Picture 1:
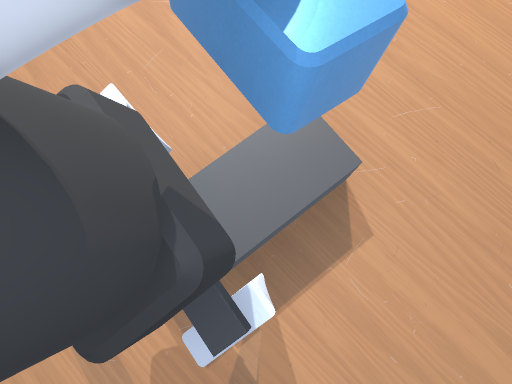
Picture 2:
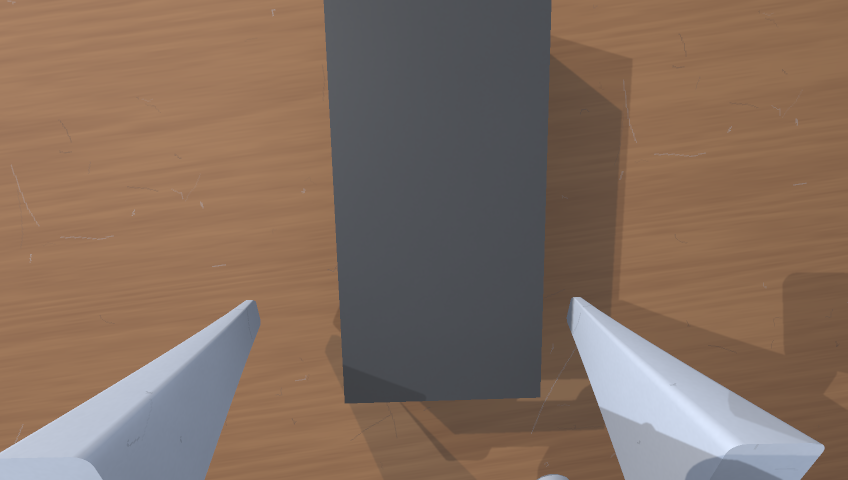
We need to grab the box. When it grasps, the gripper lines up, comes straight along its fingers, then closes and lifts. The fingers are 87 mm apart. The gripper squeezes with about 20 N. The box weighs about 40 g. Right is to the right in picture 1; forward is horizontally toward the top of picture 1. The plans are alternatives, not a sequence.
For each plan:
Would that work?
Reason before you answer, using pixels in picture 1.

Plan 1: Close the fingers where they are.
Open fingertips: (167, 154) and (255, 277)
Their height above the table: 19 mm
Way in: clear.
The fingers overlap it by 16 mm from their tips.
Width at the pads: 49 mm
Once gripped, the pads press on it head-on.
Weight: about 40 g
Center of mass: (260, 190)
The pads can hold that.
Answer: Yes

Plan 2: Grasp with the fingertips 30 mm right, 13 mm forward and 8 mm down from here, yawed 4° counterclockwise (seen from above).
Open fingertips: (216, 142) and (311, 250)
Their height above the table: 10 mm
Way in: clear.
The fingers overlap it by 25 mm from their tips.
Width at the pads: 49 mm
Once gripped, the pads press on it head-on.
Weight: about 40 g
Center of mass: (260, 190)
The pads can hold that.
Answer: Yes

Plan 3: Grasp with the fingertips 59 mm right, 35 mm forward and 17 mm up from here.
Open fingertips: (268, 85) and (372, 205)
Their height above the table: 36 mm
Way in: clear.
Between the pads: nothing. They close 2 mm short of it.
Answer: No

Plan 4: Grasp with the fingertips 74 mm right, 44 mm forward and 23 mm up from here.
Open fingertips: (294, 64) and (404, 185)
Their height above the table: 42 mm
Way in: clear.
Between the pads: nothing. They close 23 mm to the side of it.
Answer: No

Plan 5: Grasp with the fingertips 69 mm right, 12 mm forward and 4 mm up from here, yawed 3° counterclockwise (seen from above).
Open fingertips: (280, 135) and (388, 251)
Their height above the table: 22 mm
Way in: a finger hits the box at (270, 134).
Answer: No

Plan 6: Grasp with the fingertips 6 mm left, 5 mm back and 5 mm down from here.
Open fingertips: (159, 165) and (245, 286)
Their height above the table: 13 mm
Way in: clear.
The fingers overlap it by 22 mm from their tips.
Width at the pads: 49 mm
Once gripped, the pads press on it head-on.
Weight: about 40 g
Center of mass: (260, 190)
The pads can hold that.
Answer: Yes

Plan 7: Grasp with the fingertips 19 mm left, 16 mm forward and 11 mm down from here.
Open fingertips: (143, 137) and (222, 248)
Their height above the table: 7 mm
Way in: a finger hits the box at (198, 262).
Answer: No
